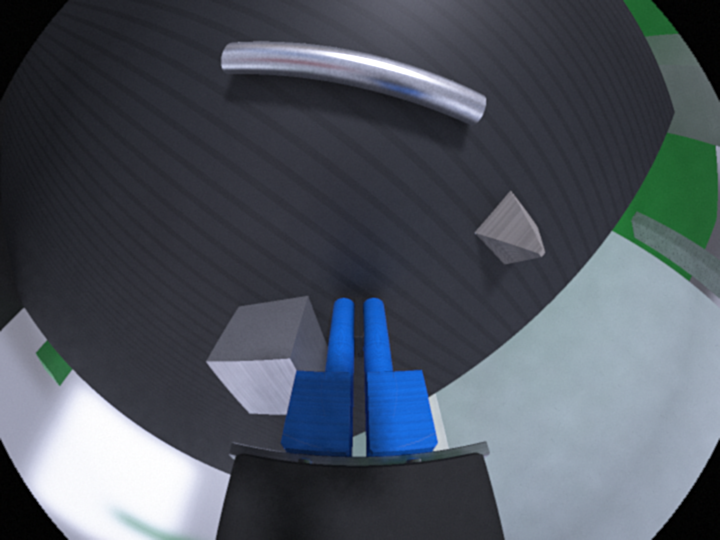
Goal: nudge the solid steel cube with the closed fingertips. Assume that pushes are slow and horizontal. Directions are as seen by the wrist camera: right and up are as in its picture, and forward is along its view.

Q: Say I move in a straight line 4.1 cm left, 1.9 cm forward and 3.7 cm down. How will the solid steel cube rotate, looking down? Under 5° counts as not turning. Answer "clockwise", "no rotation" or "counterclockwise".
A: clockwise

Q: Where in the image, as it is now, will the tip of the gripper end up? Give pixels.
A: (302, 351)

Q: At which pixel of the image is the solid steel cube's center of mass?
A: (276, 358)

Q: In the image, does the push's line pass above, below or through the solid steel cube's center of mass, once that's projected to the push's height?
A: Below it

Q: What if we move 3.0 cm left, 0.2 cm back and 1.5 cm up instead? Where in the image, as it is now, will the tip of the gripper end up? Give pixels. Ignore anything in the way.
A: (309, 284)
